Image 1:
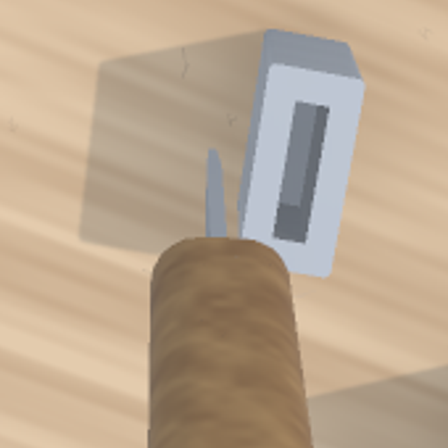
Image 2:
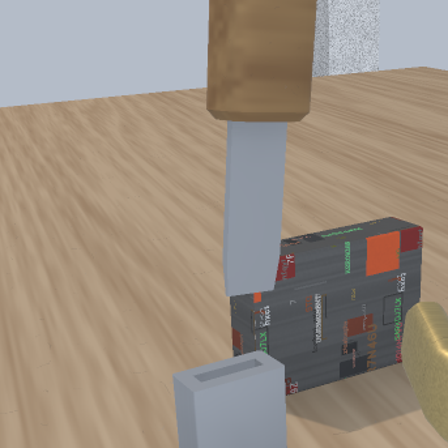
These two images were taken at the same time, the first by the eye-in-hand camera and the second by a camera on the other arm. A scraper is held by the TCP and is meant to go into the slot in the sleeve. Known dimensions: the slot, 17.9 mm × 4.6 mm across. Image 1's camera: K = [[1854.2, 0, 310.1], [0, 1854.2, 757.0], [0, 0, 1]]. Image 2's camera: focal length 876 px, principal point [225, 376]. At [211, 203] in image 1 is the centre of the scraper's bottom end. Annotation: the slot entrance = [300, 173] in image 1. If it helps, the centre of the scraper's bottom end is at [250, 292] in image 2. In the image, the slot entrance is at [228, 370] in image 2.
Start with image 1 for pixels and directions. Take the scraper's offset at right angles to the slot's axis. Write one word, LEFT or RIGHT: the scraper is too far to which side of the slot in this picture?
LEFT

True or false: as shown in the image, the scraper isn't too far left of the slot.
False

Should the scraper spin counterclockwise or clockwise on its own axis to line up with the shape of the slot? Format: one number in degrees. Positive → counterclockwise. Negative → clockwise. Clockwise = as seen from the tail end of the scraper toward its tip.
-8

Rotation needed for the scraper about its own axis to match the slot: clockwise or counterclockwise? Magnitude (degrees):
Clockwise, 8 degrees

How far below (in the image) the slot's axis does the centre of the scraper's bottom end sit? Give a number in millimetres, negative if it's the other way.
-1.3

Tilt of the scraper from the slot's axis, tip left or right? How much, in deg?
Left, 1 degree

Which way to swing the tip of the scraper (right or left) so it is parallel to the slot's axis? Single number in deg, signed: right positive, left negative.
1

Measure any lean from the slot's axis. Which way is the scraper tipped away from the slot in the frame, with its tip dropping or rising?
rising

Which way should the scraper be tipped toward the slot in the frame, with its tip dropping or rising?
dropping

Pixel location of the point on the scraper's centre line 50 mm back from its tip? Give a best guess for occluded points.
[221, 383]

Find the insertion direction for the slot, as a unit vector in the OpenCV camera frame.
[-0.04, -0.48, 0.88]

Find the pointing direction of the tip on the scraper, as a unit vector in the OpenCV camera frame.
[-0.06, -0.60, 0.80]

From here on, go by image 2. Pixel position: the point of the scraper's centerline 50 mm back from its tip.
[260, 62]

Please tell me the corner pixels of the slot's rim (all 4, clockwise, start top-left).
[192, 375], [254, 358], [263, 364], [201, 382]

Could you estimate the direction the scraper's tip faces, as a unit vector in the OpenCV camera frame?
[-0.04, 0.94, 0.33]

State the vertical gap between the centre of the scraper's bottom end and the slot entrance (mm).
23.9 mm

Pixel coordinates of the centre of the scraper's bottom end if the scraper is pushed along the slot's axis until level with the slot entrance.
[254, 385]

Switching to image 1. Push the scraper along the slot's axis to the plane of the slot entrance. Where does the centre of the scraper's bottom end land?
[213, 164]
